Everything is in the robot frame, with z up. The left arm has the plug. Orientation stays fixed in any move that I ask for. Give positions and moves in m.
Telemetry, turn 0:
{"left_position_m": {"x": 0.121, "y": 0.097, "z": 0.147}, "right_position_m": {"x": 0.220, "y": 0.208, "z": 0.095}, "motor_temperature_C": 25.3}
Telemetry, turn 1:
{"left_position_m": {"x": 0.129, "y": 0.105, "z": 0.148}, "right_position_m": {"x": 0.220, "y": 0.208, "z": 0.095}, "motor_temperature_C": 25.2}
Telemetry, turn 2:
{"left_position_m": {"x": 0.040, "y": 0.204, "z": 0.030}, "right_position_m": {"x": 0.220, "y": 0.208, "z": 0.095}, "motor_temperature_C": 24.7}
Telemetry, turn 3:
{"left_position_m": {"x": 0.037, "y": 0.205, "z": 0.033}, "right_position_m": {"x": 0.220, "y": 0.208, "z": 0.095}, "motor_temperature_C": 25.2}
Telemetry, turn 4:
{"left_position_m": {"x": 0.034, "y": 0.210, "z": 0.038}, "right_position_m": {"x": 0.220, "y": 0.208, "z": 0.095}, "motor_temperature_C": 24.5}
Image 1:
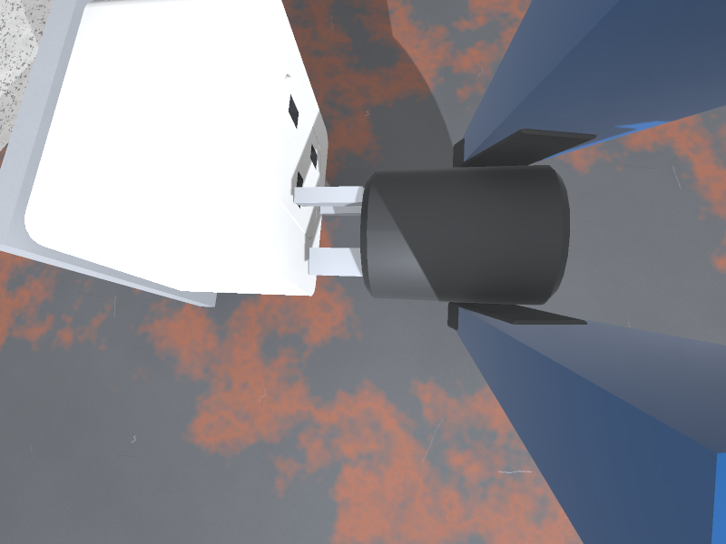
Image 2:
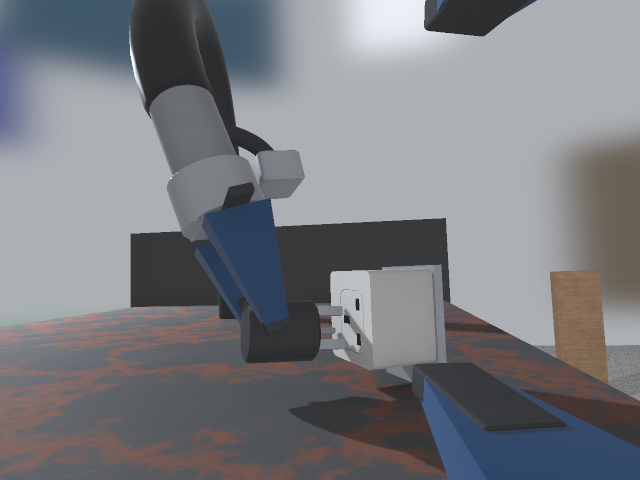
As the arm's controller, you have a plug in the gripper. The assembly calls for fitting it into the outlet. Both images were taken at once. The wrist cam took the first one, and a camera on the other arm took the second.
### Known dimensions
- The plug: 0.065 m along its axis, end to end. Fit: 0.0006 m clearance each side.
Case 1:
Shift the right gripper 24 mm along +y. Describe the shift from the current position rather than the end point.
{"x": 0.000, "y": 0.024, "z": 0.000}
